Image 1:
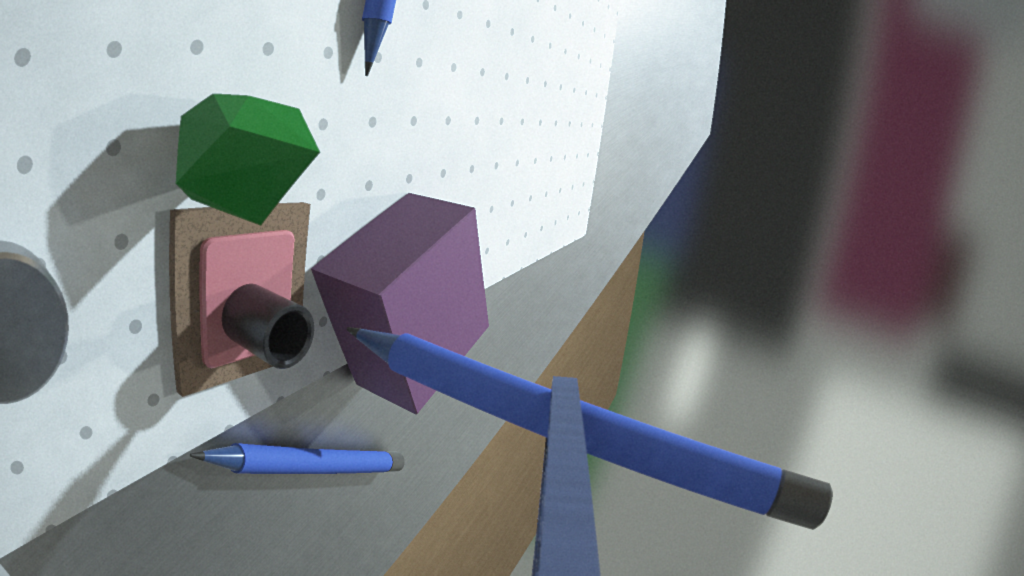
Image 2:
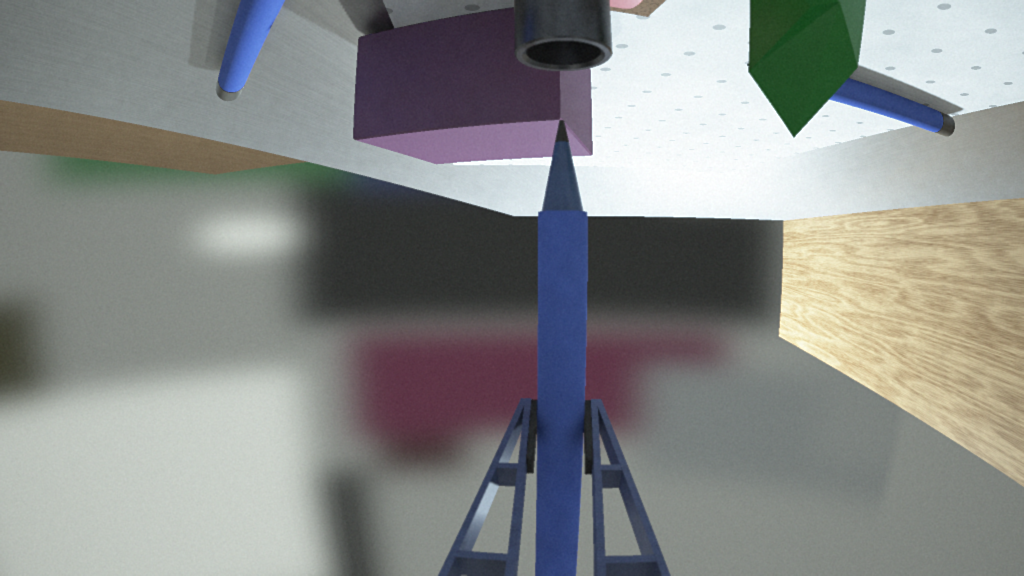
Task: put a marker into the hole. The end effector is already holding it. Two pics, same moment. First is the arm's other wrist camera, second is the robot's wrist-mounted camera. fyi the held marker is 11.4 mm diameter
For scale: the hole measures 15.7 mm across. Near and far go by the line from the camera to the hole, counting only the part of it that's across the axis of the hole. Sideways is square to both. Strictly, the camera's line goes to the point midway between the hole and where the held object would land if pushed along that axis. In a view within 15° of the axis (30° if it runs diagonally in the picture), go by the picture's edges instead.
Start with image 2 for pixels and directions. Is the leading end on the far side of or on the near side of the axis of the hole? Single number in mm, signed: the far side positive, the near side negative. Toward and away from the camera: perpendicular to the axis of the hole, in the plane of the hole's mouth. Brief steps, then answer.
Image 2: leading end at x=561, y=120, hole at x=563, y=56
Image 1: leading end at x=347, y=328, hole at x=290, y=337
Let g be the gap along the axis, d the offset away from image 2's camera, and s the offset to the right in image 2
s ≈ -0.7 mm
In image 2 it looks 15.2 mm out along the axis: 0.93 g + 0.36 d = 15.2
In image 1 it looks -10.7 mm across the axis (down is positive): -0.77 d - 0.63 s = -10.7
Solving: g = 10.7 mm, d = 14.5 mm
Final answer: 14.5
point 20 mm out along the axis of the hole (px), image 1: x=335, y=361
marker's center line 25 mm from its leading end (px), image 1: x=411, y=356
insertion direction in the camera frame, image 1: [-0.88, -0.27, 0.39]
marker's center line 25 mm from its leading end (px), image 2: x=562, y=227
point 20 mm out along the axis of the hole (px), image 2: x=565, y=148
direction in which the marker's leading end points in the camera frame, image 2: [0.00, -0.99, -0.10]
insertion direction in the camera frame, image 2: [0.00, -0.99, -0.10]
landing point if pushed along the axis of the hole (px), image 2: x=560, y=77
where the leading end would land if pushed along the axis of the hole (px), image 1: x=324, y=317
